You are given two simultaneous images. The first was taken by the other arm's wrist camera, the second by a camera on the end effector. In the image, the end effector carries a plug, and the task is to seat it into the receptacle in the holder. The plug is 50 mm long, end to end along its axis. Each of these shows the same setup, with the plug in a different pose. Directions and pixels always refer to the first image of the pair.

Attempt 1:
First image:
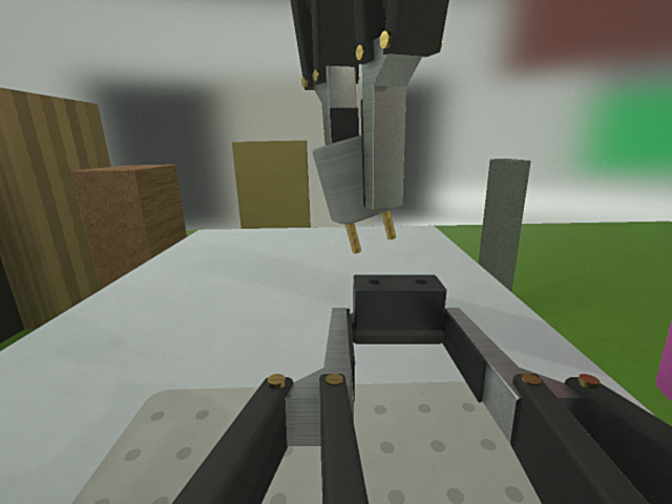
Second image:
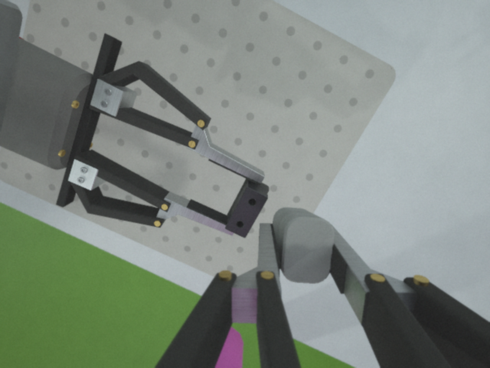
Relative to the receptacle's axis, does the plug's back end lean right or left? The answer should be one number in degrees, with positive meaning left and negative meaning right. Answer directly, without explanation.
15.1

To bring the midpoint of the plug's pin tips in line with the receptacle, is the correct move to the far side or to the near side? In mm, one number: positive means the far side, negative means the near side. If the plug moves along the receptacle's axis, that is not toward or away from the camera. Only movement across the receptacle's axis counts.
-25.0

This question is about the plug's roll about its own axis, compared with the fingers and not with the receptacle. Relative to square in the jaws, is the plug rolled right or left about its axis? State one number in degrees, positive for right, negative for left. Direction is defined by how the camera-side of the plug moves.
-4.4

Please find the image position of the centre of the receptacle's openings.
(397, 281)

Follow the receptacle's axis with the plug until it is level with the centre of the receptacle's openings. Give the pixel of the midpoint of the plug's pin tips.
(374, 260)

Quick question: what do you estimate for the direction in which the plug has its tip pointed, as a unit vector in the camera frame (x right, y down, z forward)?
[0.26, 0.92, 0.29]

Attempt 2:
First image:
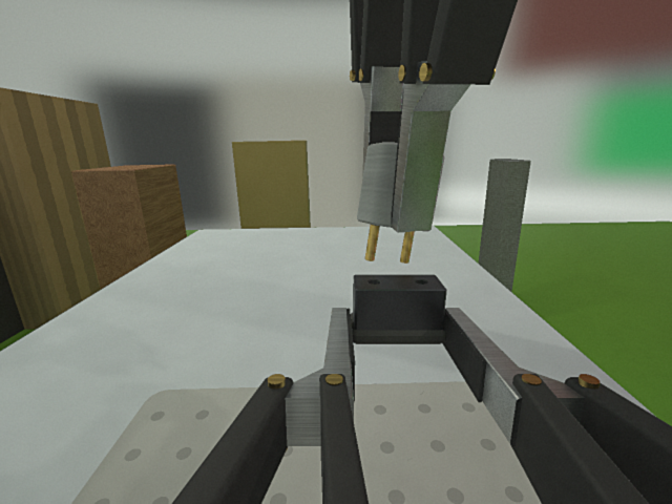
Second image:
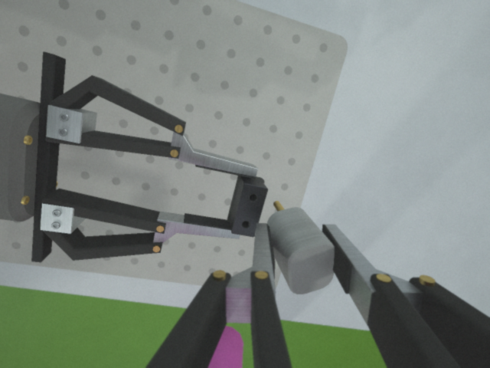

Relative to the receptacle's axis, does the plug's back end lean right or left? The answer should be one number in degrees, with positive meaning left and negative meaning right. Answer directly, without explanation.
-6.5

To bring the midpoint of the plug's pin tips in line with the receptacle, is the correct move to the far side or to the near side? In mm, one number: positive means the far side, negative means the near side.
-17.6

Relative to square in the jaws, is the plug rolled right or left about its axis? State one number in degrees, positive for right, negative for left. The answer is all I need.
8.0

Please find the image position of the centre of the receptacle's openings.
(397, 281)

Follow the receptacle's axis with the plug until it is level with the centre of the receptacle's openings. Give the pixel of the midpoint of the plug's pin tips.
(387, 266)

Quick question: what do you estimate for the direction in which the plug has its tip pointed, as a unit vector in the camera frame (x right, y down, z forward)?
[-0.14, 0.98, 0.15]

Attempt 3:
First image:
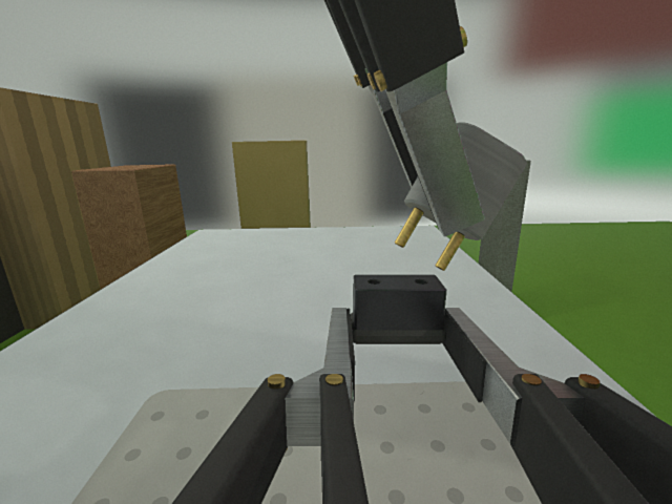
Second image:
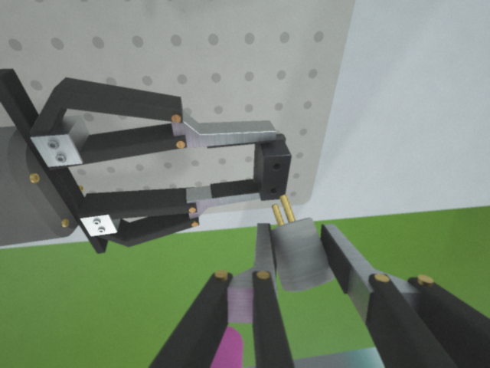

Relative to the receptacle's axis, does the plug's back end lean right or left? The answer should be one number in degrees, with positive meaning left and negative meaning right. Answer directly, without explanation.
-25.9

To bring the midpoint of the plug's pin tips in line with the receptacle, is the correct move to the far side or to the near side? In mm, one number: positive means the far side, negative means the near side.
-2.0

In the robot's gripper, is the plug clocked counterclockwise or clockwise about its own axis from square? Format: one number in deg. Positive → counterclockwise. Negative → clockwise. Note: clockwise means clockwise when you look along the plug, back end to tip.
-9.9

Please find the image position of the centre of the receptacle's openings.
(397, 281)

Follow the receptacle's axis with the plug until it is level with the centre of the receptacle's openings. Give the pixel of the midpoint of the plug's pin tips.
(417, 281)

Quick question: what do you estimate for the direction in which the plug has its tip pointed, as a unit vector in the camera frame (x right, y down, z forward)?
[-0.49, 0.87, 0.08]
